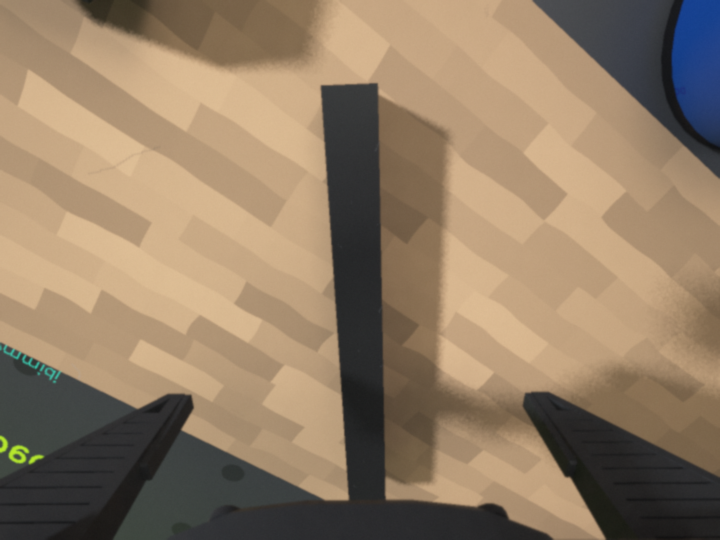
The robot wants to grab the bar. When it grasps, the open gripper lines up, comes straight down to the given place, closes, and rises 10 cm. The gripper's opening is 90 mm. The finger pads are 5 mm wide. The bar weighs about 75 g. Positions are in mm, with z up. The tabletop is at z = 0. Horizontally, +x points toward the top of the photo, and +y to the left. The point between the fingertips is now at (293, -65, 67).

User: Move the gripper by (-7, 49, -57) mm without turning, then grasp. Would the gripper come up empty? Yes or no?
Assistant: Yes
